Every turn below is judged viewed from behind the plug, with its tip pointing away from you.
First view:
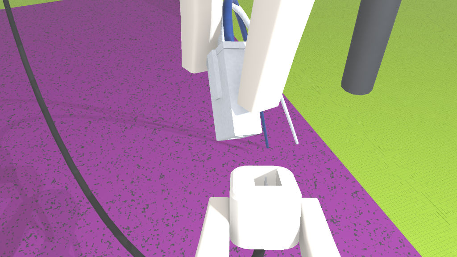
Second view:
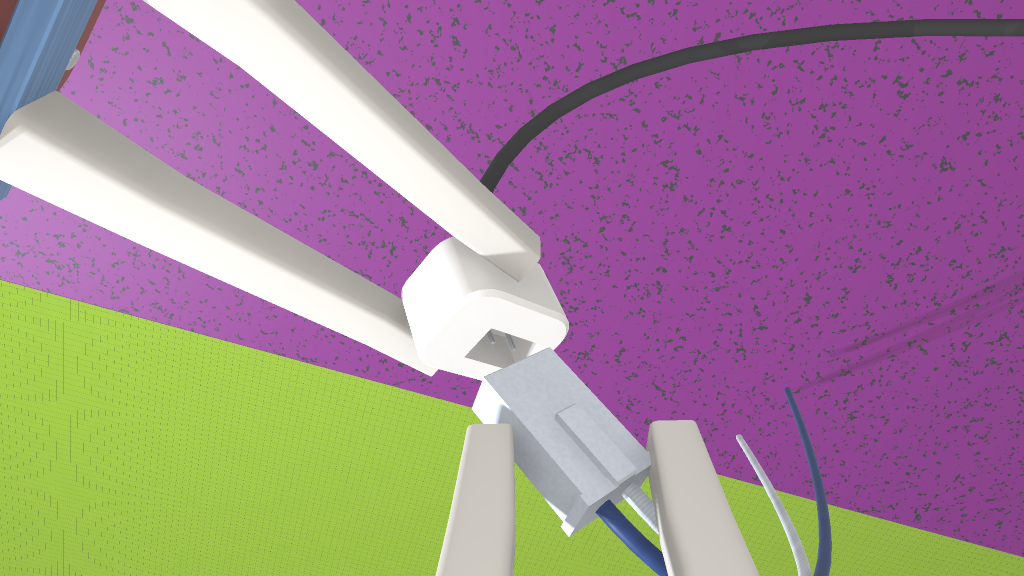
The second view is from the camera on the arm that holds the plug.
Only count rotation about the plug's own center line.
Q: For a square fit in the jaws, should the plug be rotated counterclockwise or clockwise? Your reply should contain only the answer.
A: Counterclockwise
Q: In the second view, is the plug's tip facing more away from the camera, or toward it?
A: Away
